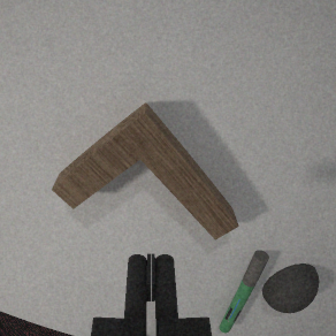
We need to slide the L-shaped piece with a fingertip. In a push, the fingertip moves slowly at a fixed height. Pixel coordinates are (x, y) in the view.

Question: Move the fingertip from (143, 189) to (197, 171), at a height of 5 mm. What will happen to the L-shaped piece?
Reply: It slides, and turns counterclockwise by about 20° (seen from above).
